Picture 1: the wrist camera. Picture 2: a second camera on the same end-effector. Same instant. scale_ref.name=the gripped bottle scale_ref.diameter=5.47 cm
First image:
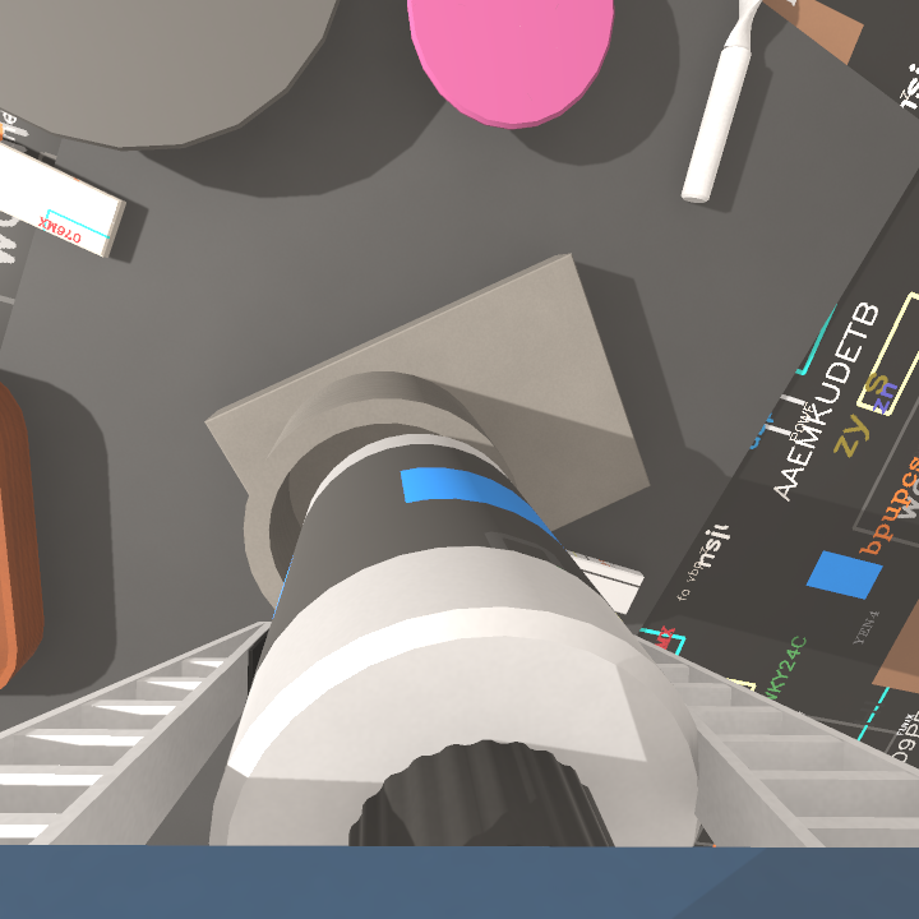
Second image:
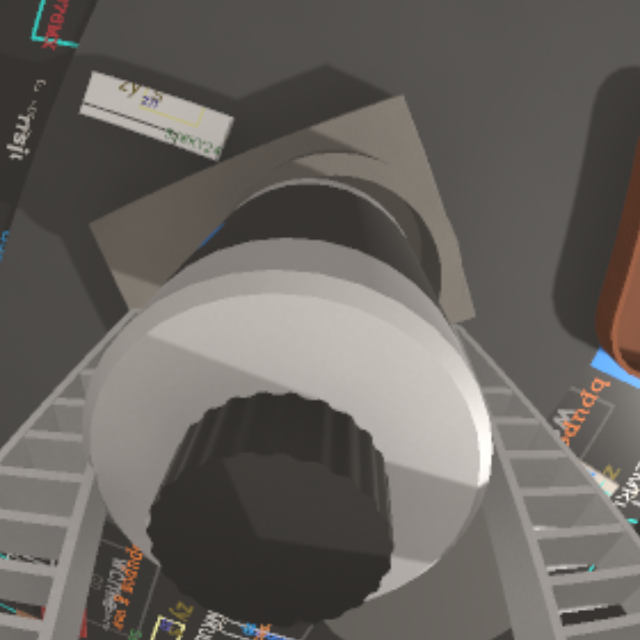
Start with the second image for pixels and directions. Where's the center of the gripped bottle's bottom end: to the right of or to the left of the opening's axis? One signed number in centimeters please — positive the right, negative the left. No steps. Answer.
-0.69

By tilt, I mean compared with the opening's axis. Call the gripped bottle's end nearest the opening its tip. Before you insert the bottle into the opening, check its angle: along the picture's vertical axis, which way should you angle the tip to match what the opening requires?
Down

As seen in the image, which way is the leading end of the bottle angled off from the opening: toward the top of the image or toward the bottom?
top

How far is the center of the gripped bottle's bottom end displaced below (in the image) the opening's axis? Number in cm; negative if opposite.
-0.08

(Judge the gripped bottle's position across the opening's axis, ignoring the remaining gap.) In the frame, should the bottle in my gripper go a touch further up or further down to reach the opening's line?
down
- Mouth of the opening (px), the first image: [388, 534]
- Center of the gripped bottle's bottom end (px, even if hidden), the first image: [416, 540]
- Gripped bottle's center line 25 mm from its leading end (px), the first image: [425, 586]
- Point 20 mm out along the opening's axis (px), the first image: [390, 573]
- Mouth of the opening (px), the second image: [337, 281]
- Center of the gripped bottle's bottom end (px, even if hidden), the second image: [311, 279]
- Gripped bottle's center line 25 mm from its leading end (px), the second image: [306, 312]
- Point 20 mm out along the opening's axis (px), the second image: [337, 303]
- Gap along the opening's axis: 0.24 cm
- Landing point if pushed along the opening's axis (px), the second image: [311, 277]
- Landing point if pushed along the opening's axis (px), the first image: [415, 535]
